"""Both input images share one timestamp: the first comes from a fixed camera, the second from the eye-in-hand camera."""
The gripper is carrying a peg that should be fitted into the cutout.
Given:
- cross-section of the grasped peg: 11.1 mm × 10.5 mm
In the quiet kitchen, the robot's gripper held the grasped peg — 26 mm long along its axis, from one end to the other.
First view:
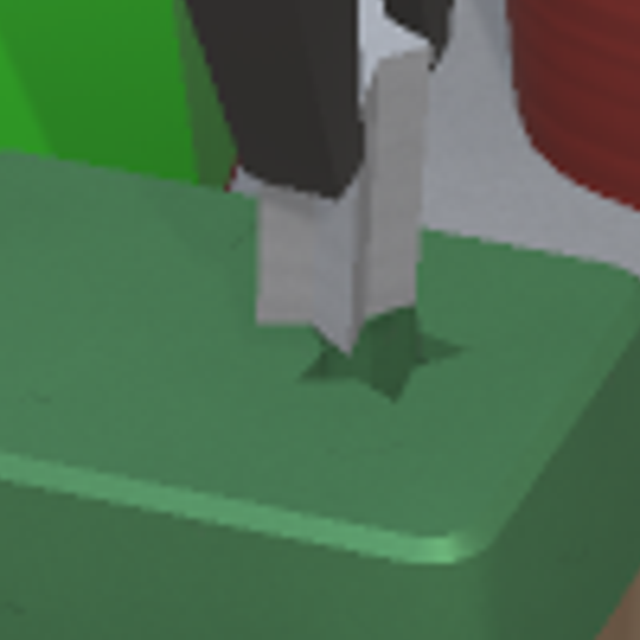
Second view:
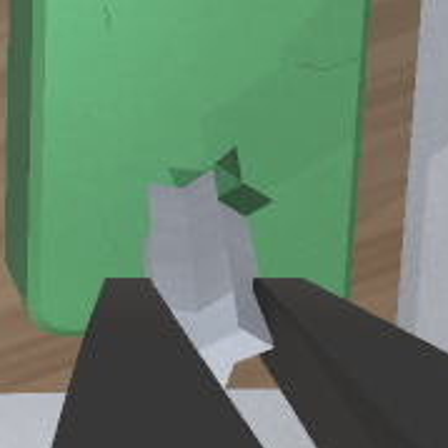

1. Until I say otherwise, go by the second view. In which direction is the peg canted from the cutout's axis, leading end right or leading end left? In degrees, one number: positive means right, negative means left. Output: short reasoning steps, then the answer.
Leading end at (190, 214)
20 mm back along its center line: (202, 311)
If it were straight, that would be at (247, 266)
The difference has a component of 40.0 px left
At about 10.75 px/mm, that's 40.0 / 10.75 = 3.7 mm
Its rear end leans asin(3.7 / 20) = 11° that way, so its leading end points right
=> 11
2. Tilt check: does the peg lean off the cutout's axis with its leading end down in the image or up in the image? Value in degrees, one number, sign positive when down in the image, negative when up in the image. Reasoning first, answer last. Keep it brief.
Leading end at (190, 214)
20 mm back along its center line: (202, 311)
If it were straight, that would be at (247, 266)
The difference has a component of 47.6 px down in the image
At about 10.46 px/mm, that's 47.6 / 10.46 = 4.6 mm
Its rear end leans asin(4.6 / 20) = 13° that way, so its leading end points up in the image
=> -13
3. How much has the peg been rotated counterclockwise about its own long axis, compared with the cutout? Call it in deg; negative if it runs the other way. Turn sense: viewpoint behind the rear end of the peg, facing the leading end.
0
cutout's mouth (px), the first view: (376, 350)
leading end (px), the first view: (330, 292)
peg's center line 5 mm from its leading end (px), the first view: (332, 243)
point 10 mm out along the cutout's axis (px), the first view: (361, 230)
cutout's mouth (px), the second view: (214, 201)
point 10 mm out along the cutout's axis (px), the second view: (241, 223)
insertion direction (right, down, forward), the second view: [-0.04, -0.21, 0.98]
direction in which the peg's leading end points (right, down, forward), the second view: [0.15, -0.42, 0.89]
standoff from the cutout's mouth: 7.9 mm
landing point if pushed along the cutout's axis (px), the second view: (172, 198)
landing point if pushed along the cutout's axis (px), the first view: (342, 386)
